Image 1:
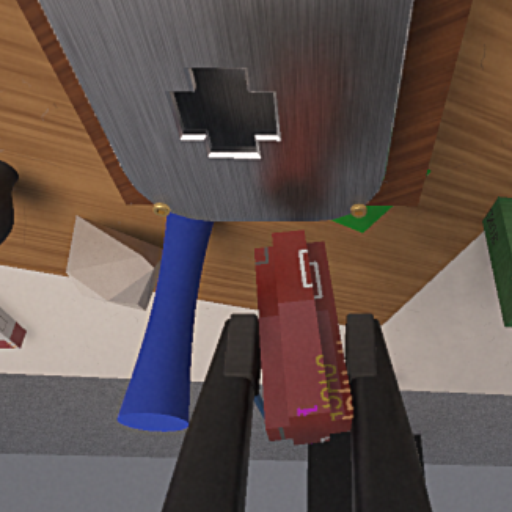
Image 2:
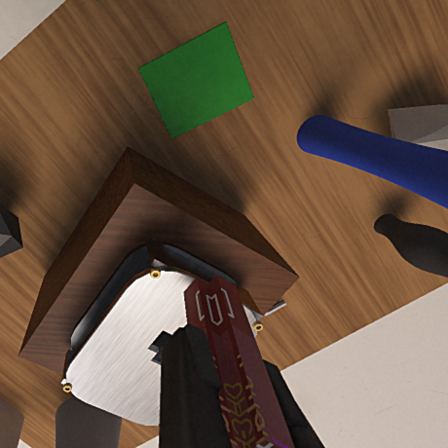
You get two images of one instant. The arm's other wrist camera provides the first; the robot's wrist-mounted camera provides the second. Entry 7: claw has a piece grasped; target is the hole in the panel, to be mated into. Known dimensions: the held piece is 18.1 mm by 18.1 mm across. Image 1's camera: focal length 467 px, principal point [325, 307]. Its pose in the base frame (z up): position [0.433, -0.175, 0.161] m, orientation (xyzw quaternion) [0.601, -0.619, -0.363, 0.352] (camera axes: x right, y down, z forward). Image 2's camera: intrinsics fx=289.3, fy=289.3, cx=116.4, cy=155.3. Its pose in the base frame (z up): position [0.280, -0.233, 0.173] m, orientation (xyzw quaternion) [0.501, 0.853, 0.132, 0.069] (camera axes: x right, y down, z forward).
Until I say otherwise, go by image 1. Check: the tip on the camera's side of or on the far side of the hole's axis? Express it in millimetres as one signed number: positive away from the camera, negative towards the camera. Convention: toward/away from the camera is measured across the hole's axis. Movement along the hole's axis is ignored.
33

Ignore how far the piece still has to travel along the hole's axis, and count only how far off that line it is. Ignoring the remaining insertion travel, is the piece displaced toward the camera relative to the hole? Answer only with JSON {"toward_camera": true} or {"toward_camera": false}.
{"toward_camera": false}

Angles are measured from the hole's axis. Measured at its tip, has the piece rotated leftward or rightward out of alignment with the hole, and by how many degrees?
Leftward, 7°

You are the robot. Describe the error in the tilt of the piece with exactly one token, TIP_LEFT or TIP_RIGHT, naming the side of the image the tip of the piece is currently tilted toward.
TIP_LEFT

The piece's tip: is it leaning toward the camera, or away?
away

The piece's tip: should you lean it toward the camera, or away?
toward
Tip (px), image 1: [290, 254]
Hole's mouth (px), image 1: [225, 116]
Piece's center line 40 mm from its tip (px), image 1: [307, 396]
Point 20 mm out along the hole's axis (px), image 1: [214, 189]
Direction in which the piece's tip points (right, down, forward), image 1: [-0.13, -0.83, 0.54]
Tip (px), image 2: [210, 297]
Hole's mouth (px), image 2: [176, 349]
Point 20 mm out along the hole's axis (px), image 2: [187, 401]
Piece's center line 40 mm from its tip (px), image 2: [241, 428]
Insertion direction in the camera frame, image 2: [-0.01, -0.29, 0.96]
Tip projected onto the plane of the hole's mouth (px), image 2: [203, 278]
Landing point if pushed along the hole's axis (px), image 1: [291, 226]

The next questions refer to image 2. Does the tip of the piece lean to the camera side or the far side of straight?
It leans to the far side, by 3°.

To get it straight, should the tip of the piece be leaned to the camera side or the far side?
Lean it 3° to the camera side.
